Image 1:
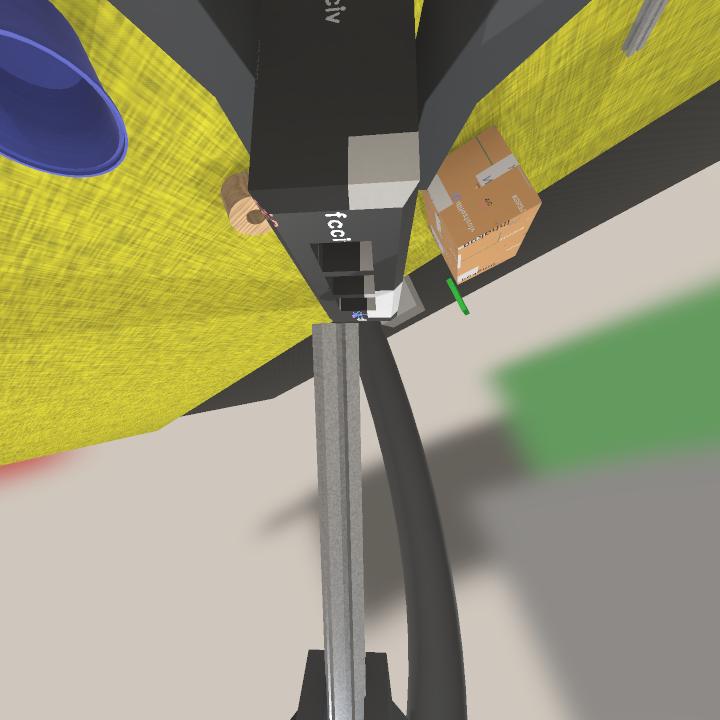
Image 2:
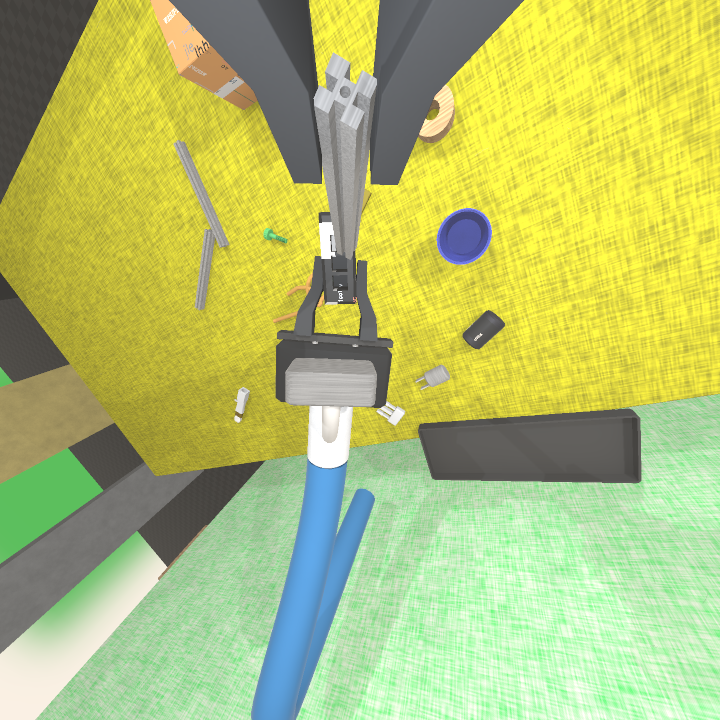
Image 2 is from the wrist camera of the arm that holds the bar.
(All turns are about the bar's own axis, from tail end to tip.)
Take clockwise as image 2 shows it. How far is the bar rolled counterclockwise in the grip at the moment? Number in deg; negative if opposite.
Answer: -27

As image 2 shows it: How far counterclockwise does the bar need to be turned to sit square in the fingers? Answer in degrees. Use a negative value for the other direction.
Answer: 27

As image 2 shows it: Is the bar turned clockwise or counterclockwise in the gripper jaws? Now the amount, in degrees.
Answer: Clockwise, 27°

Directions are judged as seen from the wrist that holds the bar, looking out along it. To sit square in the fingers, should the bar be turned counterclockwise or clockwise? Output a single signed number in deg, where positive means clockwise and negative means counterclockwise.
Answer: -27
